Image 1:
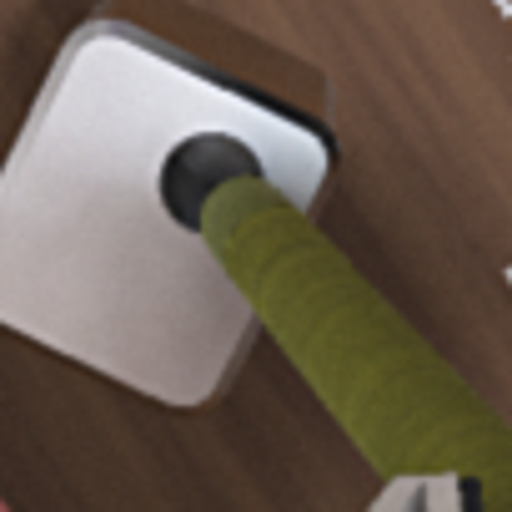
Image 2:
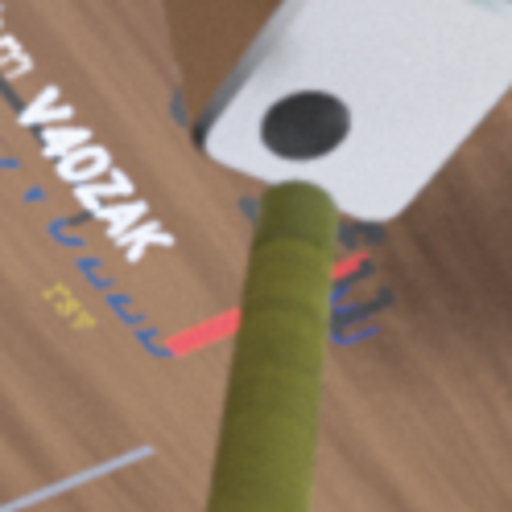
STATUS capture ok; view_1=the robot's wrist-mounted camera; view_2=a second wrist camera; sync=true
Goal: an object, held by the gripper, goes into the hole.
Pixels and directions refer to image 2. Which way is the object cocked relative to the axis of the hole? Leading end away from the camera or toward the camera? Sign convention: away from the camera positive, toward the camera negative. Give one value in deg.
9
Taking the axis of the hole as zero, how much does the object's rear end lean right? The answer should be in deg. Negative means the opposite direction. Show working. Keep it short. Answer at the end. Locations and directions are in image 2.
Leading end at [298, 206]
30 mm back along its center line: [272, 399]
If it were straight, that would be at [360, 424]
The difference has a component of 76.6 px left
At about 11.22 px/mm, that's 76.6 / 11.22 = 6.8 mm
Its rear end leans asin(6.8 / 30) = 13° that way, so its leading end points right
So: -13
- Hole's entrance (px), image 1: [211, 183]
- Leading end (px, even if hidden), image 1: [242, 217]
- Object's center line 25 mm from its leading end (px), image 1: [318, 307]
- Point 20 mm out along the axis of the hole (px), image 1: [201, 231]
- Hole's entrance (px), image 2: [305, 126]
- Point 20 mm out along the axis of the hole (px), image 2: [342, 246]
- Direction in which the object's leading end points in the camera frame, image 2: [0.26, -0.50, 0.83]
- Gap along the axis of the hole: 14.0 mm
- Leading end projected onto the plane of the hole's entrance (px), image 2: [275, 125]
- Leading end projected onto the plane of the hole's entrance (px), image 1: [247, 185]
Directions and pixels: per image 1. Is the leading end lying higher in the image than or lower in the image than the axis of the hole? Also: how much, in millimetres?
Lower, 0.2 mm
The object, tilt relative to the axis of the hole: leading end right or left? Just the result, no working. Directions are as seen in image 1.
Left
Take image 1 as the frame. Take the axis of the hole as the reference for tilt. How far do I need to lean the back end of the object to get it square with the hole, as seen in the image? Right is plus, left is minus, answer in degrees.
-15°
